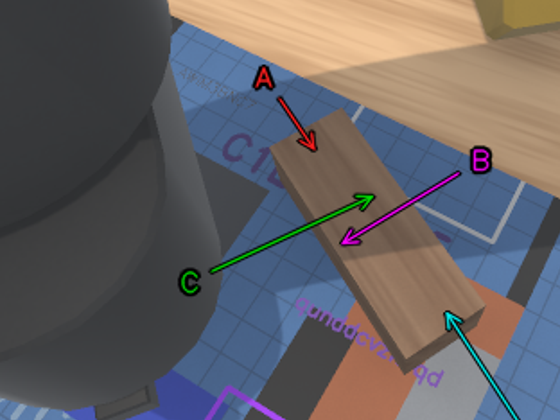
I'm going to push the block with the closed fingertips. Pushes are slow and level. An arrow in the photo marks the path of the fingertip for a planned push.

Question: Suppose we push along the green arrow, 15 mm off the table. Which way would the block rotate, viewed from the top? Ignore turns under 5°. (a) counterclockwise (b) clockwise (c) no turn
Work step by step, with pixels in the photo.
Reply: The push goes from [211, 271] to [372, 196].
In the photo, it goes mostly right.
The center of mass is at [371, 236].
The push's line passes above the center of mass.
Pushing right, above the center of mass, turns it clockwise.
Answer: b
